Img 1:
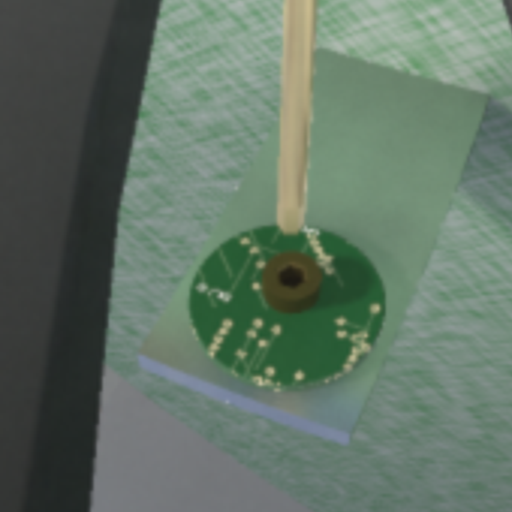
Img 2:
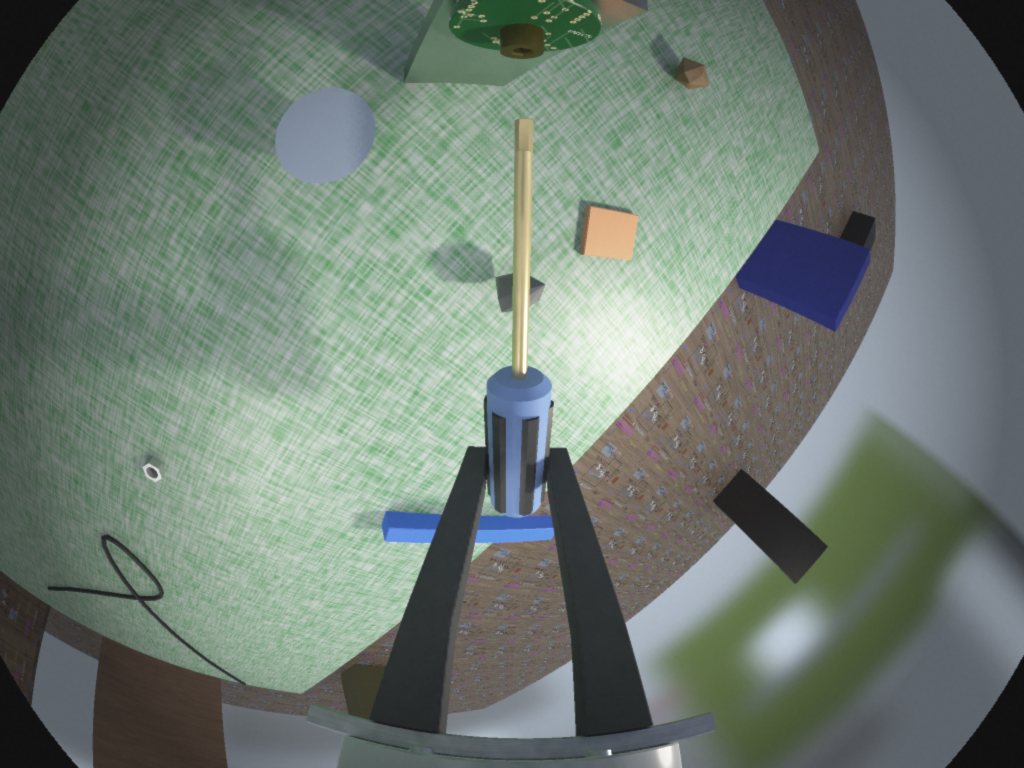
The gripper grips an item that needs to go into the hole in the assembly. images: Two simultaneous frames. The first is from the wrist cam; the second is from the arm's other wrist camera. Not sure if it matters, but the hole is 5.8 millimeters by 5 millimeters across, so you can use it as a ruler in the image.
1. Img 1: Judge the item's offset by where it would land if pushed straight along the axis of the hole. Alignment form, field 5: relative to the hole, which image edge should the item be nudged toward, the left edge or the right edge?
Right edge
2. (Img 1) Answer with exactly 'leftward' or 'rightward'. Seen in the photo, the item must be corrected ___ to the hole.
rightward
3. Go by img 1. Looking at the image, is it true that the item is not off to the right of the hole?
Yes
